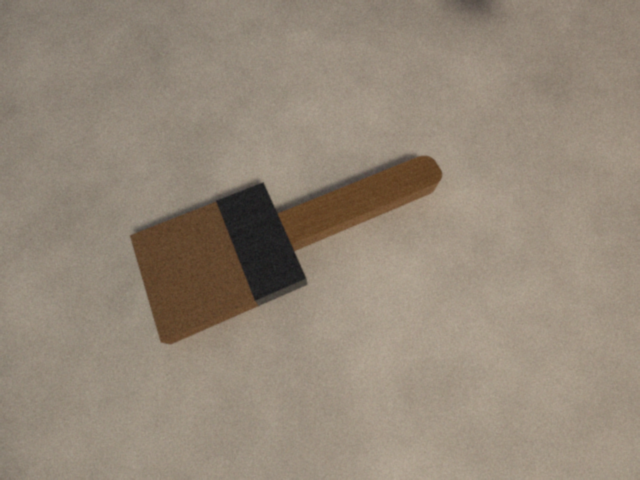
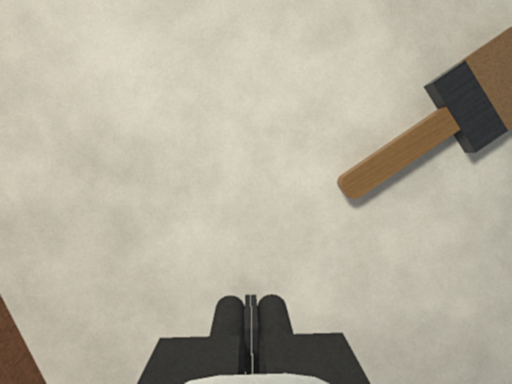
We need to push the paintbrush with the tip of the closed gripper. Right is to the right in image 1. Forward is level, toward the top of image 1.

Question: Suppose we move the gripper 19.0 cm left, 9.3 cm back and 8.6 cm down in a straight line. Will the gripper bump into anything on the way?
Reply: No
